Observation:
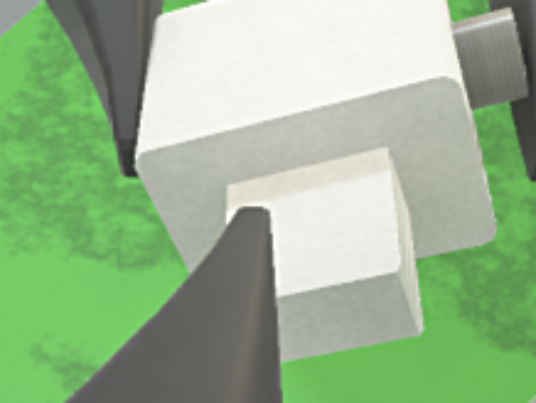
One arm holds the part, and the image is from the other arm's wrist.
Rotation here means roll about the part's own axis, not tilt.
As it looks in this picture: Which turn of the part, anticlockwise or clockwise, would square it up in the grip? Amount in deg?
19 degrees clockwise
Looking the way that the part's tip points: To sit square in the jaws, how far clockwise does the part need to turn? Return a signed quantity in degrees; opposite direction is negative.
-19
